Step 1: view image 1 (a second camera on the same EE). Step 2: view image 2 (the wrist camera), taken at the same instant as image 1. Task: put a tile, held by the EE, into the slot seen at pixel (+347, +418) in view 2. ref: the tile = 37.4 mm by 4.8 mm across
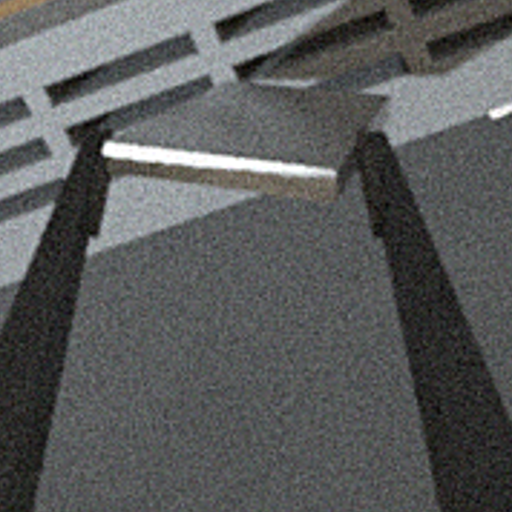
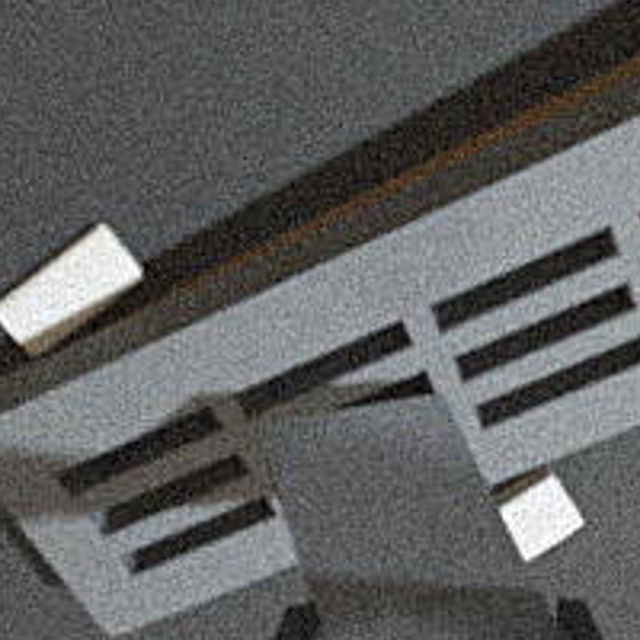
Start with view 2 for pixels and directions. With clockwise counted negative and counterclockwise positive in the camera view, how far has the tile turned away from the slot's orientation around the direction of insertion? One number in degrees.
-22.7°
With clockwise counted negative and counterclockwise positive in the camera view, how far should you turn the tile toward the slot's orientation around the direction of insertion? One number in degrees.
+22.7°
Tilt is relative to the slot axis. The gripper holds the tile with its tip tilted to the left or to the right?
The tip is tilted to the left.
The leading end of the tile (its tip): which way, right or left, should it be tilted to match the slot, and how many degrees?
Right, 15.9°
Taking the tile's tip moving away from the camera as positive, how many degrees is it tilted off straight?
-14.0°
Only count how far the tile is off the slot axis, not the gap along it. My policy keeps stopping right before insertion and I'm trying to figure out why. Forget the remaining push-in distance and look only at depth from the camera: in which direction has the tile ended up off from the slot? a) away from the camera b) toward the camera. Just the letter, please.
b
